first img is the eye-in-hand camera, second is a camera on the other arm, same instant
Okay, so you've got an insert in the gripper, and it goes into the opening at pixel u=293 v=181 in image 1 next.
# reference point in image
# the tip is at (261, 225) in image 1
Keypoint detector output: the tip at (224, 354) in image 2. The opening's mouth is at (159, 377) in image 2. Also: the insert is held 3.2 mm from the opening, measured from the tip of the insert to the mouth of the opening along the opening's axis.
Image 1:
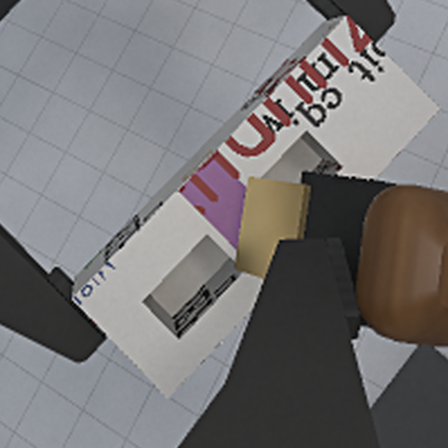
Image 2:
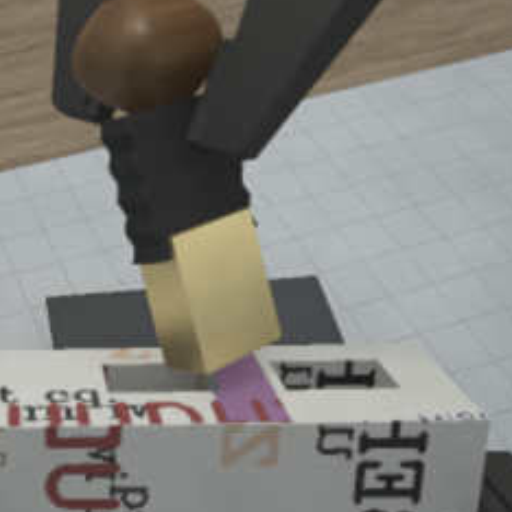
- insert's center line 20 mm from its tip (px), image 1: (323, 240)
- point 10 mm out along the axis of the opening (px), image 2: (161, 313)
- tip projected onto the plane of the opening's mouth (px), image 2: (223, 374)
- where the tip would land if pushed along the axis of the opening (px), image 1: (259, 223)
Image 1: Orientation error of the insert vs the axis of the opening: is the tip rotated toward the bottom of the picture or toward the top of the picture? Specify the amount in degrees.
1 degree down
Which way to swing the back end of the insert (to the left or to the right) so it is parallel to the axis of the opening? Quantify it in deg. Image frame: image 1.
18 degrees left
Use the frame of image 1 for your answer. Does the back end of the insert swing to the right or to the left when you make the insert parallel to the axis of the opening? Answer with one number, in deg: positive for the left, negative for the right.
18
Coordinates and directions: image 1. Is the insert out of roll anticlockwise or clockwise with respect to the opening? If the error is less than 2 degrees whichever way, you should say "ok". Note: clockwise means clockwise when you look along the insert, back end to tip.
anticlockwise
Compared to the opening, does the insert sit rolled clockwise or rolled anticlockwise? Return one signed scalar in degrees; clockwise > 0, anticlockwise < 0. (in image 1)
-34
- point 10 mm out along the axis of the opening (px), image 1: (304, 187)
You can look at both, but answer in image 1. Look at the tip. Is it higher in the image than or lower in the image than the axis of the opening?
lower
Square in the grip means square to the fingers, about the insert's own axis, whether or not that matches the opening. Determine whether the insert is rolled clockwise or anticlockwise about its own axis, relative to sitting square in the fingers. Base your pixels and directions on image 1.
clockwise
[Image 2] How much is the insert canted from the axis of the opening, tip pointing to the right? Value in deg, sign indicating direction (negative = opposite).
16
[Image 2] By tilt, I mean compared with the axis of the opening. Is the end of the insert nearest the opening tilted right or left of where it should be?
right
